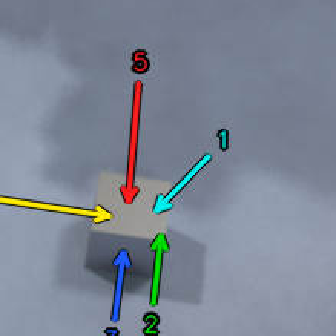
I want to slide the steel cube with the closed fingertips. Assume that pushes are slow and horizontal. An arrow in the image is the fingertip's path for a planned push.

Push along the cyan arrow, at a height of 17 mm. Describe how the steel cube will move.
It slides, and turns clockwise by about 20° (seen from above).
